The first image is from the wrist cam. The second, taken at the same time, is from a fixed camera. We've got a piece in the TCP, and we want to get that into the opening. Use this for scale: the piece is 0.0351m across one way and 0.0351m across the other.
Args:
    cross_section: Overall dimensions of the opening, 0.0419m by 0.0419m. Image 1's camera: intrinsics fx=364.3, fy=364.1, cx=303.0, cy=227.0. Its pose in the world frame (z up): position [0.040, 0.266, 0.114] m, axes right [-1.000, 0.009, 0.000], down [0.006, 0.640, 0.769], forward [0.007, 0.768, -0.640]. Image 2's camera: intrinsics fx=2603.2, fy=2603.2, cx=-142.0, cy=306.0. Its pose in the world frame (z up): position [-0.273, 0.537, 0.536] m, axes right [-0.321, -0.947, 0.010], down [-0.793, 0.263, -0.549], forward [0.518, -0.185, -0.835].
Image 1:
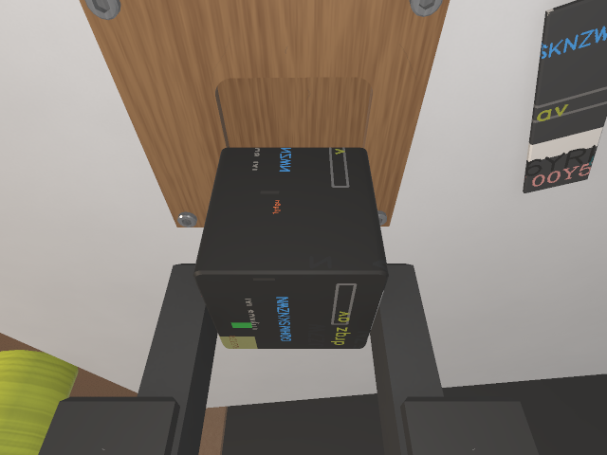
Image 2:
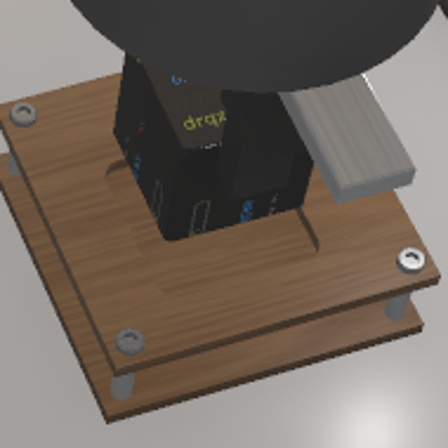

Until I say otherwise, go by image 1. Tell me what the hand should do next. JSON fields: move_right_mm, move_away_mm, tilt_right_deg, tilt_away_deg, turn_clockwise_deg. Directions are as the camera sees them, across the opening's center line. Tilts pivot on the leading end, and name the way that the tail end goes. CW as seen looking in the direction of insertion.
{"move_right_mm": -0.3, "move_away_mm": -3.6, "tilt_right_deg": 0, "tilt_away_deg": 0, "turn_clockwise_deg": -1}
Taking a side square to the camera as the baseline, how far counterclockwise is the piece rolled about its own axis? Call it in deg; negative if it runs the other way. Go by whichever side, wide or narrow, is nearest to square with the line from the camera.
2
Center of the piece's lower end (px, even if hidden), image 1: (295, 198)
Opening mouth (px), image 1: (295, 144)
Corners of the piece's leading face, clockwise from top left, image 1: (222, 147), (365, 147), (351, 236), (241, 236)
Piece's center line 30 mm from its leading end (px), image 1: (293, 295)
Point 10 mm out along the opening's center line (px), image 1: (295, 166)
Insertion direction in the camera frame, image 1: [0.00, -0.77, 0.64]
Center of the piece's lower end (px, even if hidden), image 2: (207, 167)
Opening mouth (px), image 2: (211, 210)
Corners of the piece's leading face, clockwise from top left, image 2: (113, 130), (246, 95), (303, 205), (167, 242)
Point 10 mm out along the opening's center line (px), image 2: (216, 185)
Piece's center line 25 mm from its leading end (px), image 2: (220, 102)
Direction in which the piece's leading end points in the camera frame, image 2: [-0.01, 0.55, 0.84]
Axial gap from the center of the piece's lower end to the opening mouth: 0.0190 m
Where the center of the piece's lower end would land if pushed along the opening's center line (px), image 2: (197, 214)
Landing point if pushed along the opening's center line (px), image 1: (296, 153)
